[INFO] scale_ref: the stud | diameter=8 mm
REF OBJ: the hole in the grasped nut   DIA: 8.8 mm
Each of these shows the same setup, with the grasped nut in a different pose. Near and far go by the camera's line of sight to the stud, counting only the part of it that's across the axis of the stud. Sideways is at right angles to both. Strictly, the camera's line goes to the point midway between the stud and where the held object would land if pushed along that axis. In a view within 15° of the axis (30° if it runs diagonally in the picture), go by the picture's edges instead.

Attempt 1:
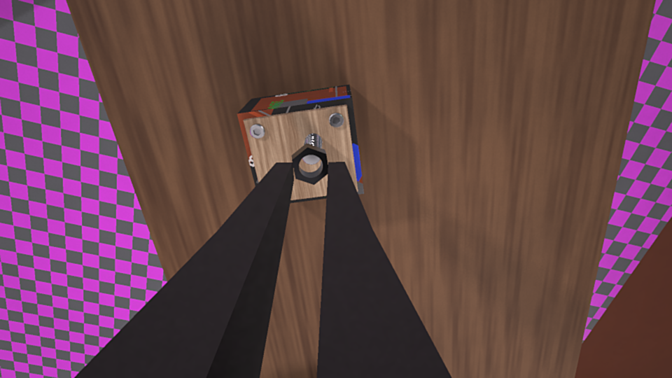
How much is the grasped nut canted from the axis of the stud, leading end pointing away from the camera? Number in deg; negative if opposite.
5
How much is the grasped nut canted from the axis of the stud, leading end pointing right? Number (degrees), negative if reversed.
-6
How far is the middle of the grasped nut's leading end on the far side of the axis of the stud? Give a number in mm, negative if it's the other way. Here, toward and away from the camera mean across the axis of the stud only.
-1.3
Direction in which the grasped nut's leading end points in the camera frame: [-0.12, -0.35, 0.93]
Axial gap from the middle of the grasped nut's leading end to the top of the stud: 9.5 mm

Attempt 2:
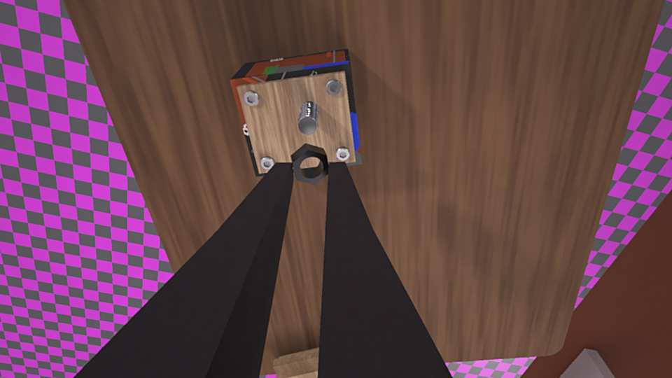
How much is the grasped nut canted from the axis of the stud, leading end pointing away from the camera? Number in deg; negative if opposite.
2
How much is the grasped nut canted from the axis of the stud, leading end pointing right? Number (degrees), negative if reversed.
-12
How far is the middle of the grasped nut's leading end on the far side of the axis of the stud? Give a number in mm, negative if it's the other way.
9.7
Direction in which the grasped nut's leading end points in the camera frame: [-0.21, -0.49, 0.85]
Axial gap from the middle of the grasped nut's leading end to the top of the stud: 10.5 mm

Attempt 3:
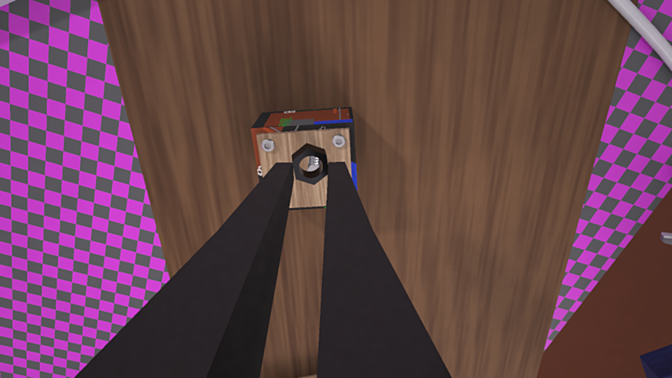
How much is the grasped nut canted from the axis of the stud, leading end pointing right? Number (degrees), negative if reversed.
-7
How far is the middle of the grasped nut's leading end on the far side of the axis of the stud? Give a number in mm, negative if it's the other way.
-15.8
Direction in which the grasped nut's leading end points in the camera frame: [-0.13, -0.42, 0.90]
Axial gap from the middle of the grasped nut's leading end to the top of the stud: 27.1 mm

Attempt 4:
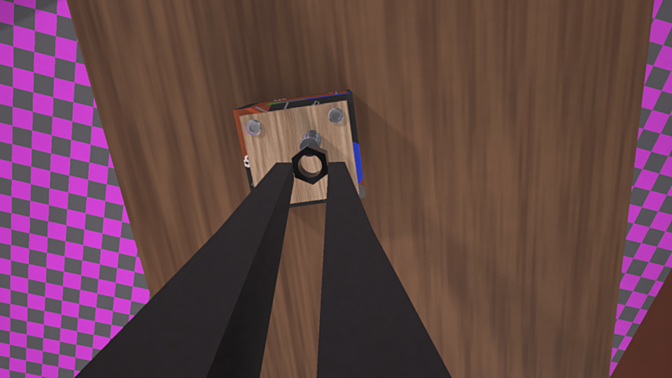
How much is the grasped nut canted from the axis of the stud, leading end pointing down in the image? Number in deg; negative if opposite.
0
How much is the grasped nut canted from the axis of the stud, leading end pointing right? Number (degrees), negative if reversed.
5
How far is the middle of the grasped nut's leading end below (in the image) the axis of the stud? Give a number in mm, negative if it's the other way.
5.3
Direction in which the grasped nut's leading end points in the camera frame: [0.07, -0.29, 0.95]
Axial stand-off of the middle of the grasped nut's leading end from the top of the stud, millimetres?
Can't tell exactly when looking along the axis: probably 0 to 14 mm. A look from the side would help.

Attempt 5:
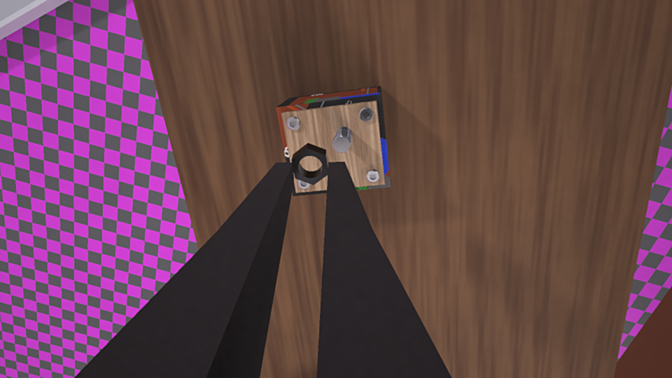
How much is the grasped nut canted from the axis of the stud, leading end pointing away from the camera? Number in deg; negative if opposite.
-1
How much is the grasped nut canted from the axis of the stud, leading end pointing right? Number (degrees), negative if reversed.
-6
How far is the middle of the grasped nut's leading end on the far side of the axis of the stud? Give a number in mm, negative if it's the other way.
3.6
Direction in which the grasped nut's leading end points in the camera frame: [-0.01, -0.42, 0.91]
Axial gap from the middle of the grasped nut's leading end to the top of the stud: 24.9 mm

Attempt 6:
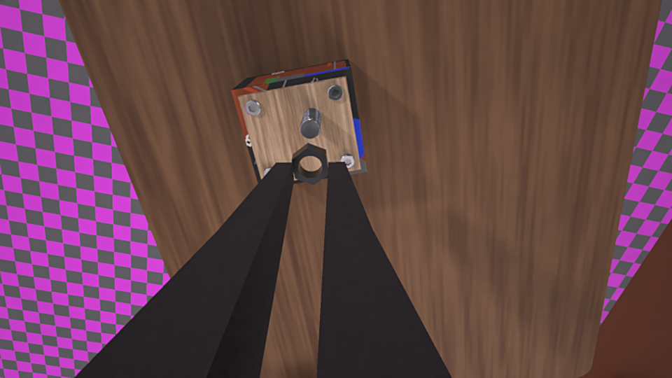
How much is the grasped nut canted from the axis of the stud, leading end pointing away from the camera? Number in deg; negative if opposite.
0
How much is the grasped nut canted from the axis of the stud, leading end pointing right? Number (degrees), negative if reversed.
0
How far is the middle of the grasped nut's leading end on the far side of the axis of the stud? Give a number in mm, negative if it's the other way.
10.4
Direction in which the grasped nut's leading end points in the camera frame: [-0.01, -0.42, 0.91]
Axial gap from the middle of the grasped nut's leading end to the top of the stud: 5.9 mm

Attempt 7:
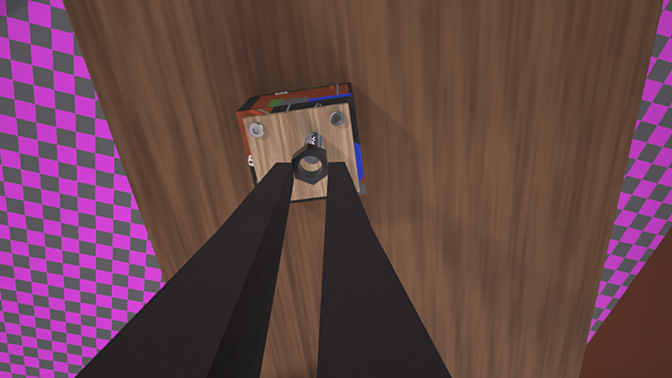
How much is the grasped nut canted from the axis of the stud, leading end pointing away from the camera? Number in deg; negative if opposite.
0
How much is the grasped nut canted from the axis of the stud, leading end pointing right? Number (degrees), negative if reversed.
0
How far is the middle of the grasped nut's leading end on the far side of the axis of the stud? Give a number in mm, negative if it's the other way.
0.0
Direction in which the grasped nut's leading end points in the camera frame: [-0.01, -0.42, 0.91]
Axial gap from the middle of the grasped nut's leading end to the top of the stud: 5.8 mm

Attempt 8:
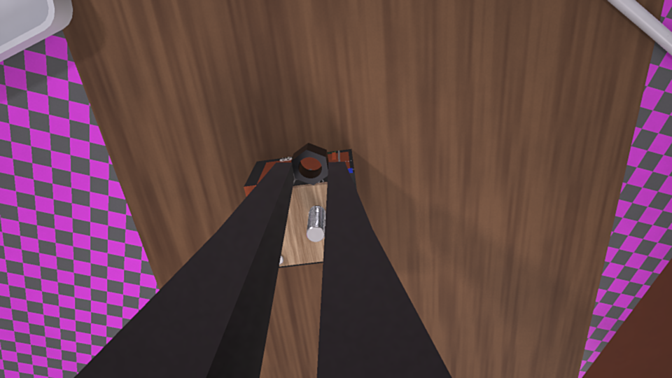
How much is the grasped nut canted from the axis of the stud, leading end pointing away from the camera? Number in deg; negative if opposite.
-5
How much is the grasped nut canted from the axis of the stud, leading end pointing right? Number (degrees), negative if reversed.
2
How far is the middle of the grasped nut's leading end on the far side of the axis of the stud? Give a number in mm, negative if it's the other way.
-34.5
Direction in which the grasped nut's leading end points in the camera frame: [0.04, -0.50, 0.86]
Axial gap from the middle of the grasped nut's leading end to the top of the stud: 2.2 mm
